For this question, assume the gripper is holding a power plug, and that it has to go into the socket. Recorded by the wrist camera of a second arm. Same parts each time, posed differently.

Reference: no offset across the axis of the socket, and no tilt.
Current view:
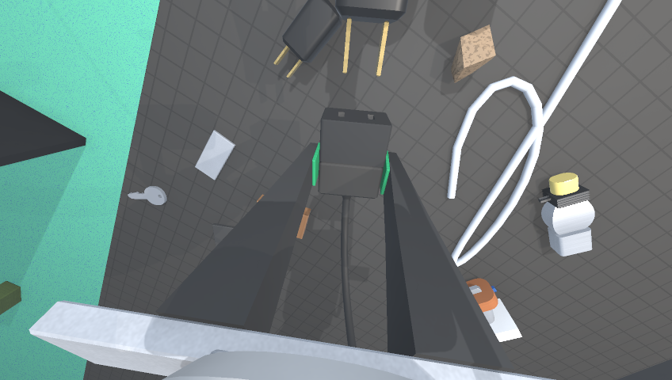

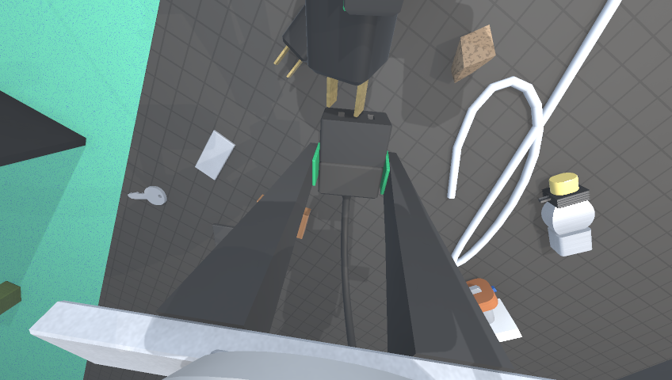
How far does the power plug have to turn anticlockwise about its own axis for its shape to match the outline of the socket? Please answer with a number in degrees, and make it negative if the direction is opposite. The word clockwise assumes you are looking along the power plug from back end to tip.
+24
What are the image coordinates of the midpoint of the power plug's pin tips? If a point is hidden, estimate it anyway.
(344, 108)
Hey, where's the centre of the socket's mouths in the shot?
(356, 115)
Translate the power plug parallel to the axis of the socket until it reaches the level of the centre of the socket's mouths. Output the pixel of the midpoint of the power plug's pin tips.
(344, 114)

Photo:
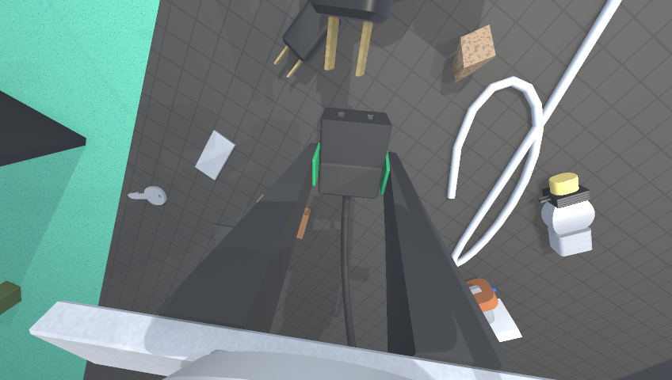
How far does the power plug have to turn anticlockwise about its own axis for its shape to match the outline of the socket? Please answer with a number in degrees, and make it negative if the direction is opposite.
+19
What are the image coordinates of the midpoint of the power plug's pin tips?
(344, 72)
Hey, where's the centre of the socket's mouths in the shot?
(356, 115)
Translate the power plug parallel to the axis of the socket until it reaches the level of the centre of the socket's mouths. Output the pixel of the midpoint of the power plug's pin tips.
(340, 114)

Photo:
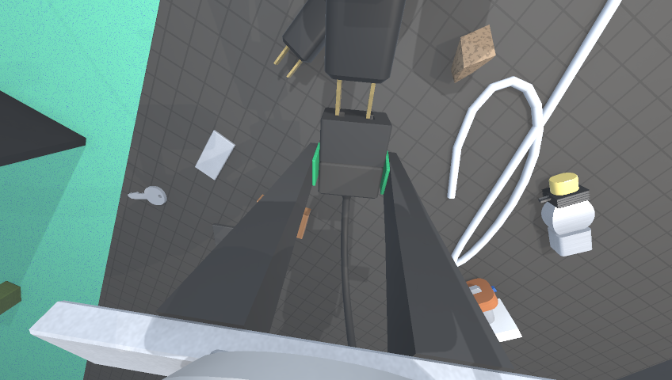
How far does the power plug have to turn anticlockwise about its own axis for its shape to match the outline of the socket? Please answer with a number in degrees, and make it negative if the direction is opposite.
+2
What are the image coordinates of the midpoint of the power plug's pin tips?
(352, 114)
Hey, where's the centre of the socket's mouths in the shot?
(356, 115)
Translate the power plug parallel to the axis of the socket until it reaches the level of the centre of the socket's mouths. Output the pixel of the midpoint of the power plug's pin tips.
(352, 115)

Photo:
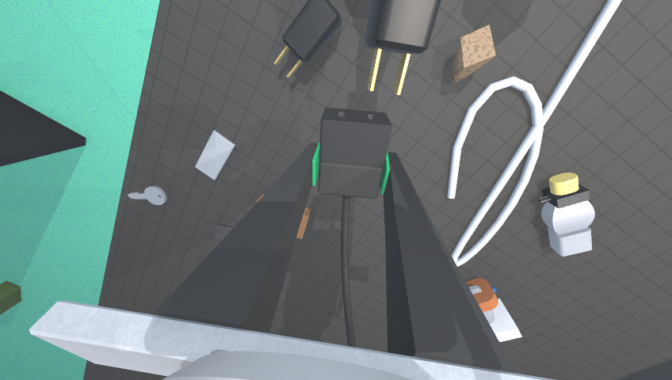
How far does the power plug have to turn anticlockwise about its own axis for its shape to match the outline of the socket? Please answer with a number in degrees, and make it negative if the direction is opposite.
-8
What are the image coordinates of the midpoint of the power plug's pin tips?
(383, 92)
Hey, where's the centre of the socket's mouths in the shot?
(356, 115)
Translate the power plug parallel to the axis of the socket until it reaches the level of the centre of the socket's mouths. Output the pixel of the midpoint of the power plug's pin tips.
(380, 109)

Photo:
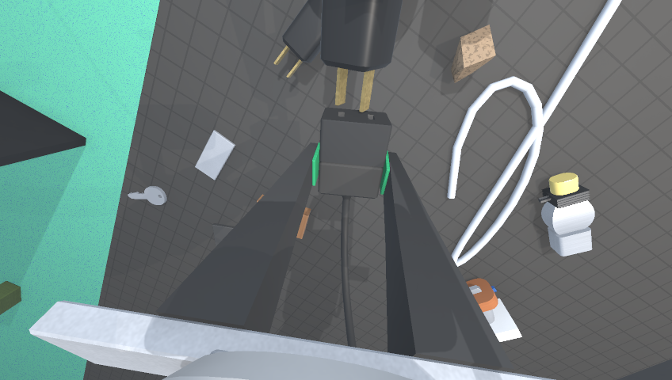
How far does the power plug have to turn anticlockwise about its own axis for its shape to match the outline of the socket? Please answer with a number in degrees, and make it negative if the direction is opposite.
+30
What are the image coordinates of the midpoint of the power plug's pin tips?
(351, 107)
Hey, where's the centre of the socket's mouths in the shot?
(356, 115)
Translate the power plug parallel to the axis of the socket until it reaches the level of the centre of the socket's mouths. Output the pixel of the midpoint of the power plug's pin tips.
(351, 109)

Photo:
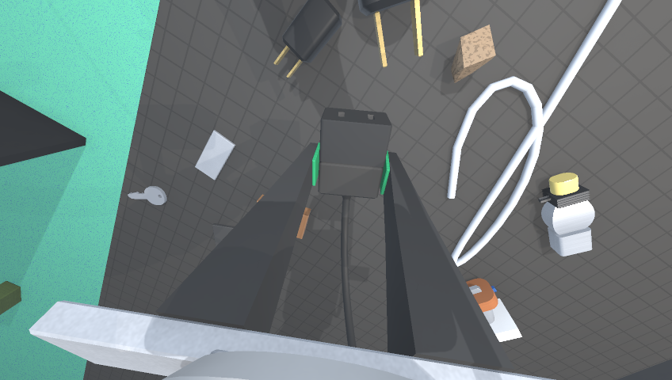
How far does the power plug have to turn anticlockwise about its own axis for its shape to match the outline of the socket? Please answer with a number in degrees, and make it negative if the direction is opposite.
-1
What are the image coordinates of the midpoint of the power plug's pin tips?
(401, 61)
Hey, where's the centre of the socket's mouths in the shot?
(356, 115)
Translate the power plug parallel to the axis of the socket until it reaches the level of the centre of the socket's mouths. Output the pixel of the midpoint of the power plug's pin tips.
(389, 119)

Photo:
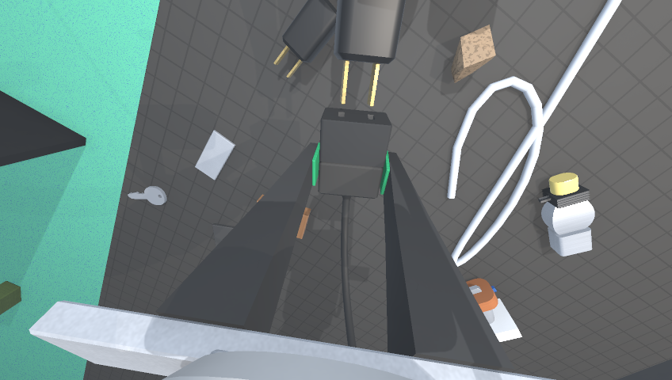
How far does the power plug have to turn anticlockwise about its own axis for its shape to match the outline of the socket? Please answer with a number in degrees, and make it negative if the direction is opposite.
-8
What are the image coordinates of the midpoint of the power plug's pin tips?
(356, 104)
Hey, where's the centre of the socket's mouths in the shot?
(356, 115)
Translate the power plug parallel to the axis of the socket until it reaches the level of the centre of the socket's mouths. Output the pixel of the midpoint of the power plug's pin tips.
(355, 110)
